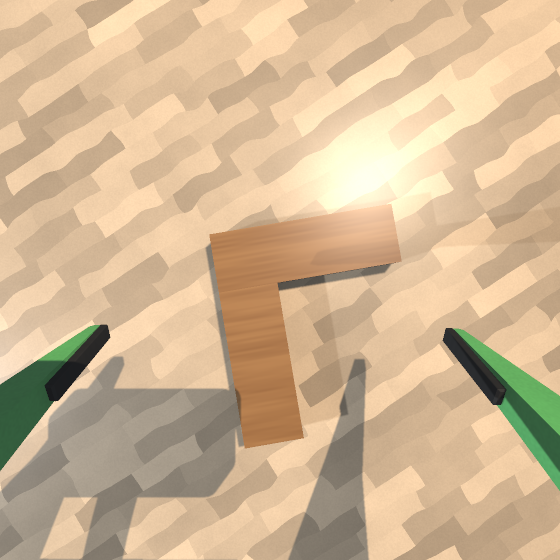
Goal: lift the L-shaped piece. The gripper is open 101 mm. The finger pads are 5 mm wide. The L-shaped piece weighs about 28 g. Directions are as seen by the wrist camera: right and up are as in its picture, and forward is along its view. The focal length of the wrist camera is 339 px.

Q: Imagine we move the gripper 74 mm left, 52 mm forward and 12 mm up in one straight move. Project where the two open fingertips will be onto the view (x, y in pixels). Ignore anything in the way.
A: (4, 286) and (226, 289)

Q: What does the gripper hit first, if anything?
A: The L-shaped piece
